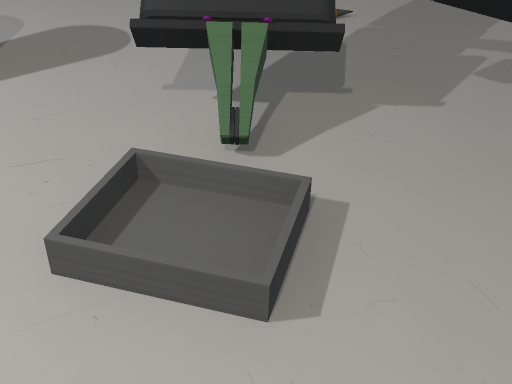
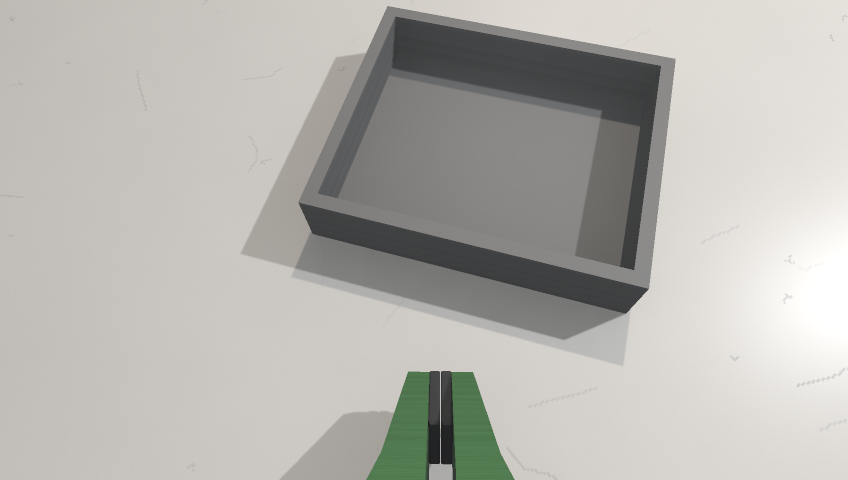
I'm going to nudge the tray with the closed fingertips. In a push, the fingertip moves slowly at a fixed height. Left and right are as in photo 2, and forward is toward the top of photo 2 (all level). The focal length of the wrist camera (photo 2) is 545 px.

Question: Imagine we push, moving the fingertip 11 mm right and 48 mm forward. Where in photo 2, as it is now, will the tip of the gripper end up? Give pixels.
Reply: (476, 215)

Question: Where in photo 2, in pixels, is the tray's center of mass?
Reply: (494, 152)

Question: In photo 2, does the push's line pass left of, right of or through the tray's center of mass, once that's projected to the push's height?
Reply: Through it

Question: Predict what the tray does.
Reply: It slides along with almost no turn.

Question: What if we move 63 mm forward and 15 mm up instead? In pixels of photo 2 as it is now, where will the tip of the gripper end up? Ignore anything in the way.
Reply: (437, 139)
